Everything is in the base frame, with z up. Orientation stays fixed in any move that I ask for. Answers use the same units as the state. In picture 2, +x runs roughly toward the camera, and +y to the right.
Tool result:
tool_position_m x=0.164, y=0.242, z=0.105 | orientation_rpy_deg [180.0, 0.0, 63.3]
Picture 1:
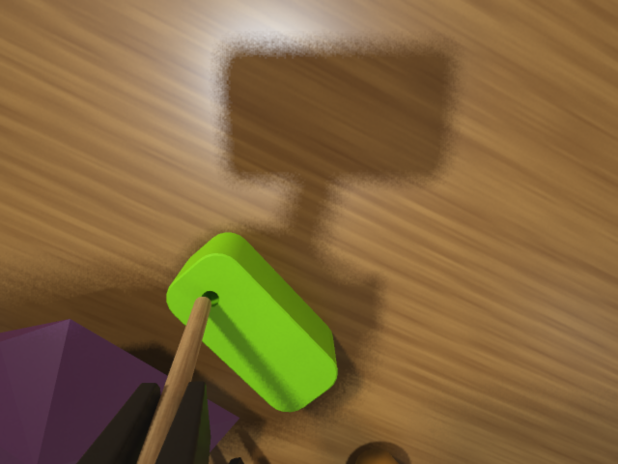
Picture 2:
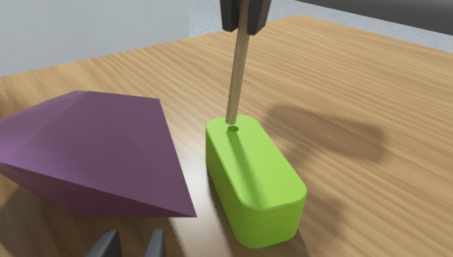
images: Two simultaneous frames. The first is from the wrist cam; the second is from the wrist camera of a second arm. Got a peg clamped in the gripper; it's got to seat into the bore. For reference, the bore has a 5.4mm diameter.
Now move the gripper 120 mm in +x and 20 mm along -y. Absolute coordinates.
x=0.284, y=0.222, z=0.105
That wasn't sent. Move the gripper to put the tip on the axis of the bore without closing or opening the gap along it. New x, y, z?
x=0.165, y=0.243, z=0.105
